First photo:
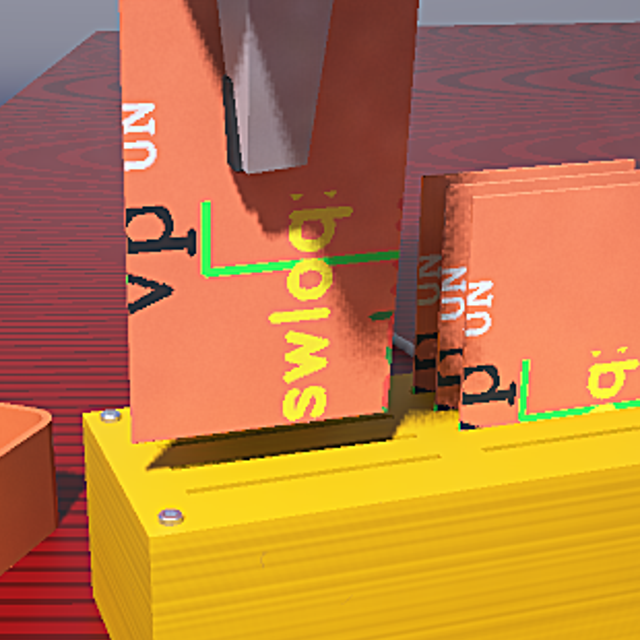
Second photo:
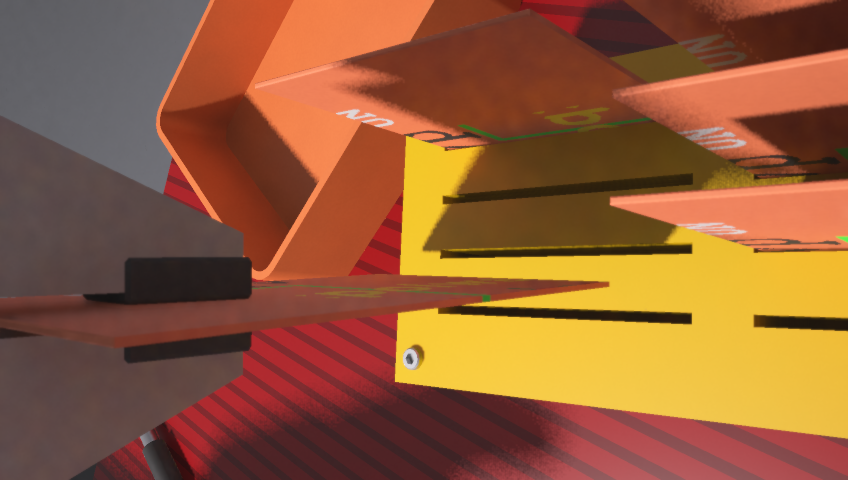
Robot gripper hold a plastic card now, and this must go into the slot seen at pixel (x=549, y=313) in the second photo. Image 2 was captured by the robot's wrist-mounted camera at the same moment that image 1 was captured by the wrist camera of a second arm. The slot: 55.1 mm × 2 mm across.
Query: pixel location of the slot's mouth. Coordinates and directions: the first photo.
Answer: (316, 473)

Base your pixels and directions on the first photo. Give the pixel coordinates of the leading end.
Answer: (261, 427)

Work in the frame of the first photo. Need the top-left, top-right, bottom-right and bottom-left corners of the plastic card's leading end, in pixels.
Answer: (138, 441), (378, 411), (380, 413), (139, 443)

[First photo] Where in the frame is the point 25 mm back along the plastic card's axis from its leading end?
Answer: (265, 314)

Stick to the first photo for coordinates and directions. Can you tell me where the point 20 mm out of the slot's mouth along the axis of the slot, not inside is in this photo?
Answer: (318, 381)

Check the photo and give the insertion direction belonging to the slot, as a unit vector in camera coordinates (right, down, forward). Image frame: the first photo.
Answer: [0.02, 0.93, 0.36]

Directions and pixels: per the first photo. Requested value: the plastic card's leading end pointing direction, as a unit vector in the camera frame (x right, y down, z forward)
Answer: [0.00, 0.89, 0.46]

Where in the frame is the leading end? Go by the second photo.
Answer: (480, 279)

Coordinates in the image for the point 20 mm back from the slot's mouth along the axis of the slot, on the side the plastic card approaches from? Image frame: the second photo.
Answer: (488, 309)

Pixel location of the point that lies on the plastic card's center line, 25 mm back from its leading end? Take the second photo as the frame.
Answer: (390, 287)

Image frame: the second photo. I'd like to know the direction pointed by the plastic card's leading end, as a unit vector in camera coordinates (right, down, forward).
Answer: [0.66, -0.01, 0.76]

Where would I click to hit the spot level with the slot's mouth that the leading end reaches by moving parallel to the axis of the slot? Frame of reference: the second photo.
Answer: (507, 282)

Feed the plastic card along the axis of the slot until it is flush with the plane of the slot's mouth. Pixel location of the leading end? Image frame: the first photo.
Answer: (262, 468)

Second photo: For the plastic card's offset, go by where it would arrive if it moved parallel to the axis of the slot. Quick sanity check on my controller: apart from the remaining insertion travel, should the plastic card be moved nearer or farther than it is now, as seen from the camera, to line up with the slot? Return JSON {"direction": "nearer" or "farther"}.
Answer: {"direction": "nearer"}

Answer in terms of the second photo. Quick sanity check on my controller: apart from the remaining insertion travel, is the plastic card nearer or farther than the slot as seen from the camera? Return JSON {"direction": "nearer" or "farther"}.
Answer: {"direction": "farther"}

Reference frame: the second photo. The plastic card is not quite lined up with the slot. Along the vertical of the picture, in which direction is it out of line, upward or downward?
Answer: Upward

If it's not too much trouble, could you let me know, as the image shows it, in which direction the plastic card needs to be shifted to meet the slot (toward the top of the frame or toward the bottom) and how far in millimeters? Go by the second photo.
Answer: Toward the bottom of the frame, 5 mm

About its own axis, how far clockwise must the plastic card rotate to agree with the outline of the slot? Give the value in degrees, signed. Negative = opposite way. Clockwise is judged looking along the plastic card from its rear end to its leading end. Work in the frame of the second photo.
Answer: -1

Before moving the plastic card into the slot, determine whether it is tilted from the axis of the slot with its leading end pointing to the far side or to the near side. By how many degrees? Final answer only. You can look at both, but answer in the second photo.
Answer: 0 degrees

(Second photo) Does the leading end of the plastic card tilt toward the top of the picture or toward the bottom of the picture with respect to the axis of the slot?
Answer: Up

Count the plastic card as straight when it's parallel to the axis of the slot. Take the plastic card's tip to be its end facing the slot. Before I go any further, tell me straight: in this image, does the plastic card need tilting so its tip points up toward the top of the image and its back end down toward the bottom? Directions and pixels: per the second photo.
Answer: No
